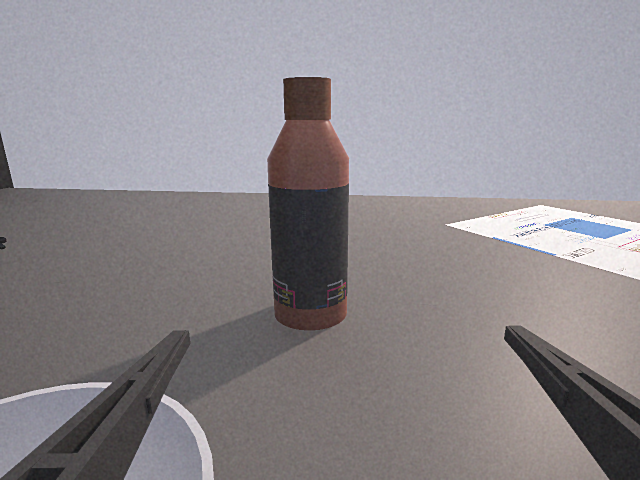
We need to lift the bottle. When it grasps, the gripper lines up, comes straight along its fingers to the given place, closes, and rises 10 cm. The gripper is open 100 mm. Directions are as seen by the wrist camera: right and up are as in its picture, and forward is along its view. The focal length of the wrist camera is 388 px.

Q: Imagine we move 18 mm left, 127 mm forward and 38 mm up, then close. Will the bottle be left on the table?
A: No

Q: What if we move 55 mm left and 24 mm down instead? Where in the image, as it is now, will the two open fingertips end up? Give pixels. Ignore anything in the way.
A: (16, 412) and (333, 406)

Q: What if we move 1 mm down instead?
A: (189, 338) and (504, 334)

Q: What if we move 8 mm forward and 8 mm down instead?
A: (198, 355) and (493, 350)
